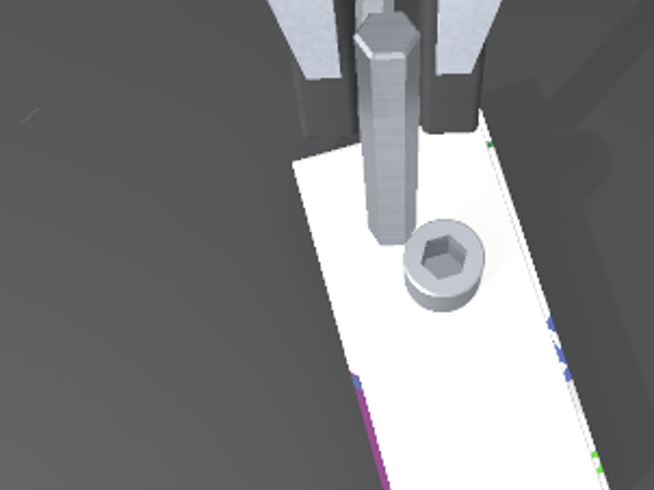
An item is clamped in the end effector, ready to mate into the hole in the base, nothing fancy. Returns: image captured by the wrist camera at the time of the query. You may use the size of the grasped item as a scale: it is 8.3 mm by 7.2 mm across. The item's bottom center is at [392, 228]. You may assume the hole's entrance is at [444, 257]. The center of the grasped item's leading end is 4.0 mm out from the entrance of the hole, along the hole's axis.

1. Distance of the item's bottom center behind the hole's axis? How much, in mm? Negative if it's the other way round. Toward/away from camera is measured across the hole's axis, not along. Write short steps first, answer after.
Bottom at [392, 228], hole at [444, 257]
Gap along the axis ≈ 4.0 mm
Pushed straight in, it lands at [392, 236]
Its miss has a component of 20.5 px away from the viewer
Scale that way ≈ 5.41 px/mm
Offset = 20.5 / 5.41 = 3.8 mm
So: 3.8

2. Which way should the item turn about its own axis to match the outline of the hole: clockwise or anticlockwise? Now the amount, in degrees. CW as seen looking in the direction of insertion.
anticlockwise, 14 deg

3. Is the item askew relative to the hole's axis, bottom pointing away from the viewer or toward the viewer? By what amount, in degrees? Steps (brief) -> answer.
Bottom at [392, 228]
30 mm back along its center line: [389, 112]
If it were straight, that would be at [384, 148]
The difference has a component of 37.9 px away from the viewer
At about 6.86 px/mm, that's 37.9 / 6.86 = 5.5 mm
Its upper end leans asin(5.5 / 30) = 11° that way, so its bottom points toward the viewer
So: toward, 11 deg

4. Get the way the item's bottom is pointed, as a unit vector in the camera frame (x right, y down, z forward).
[0.03, 0.37, 0.93]
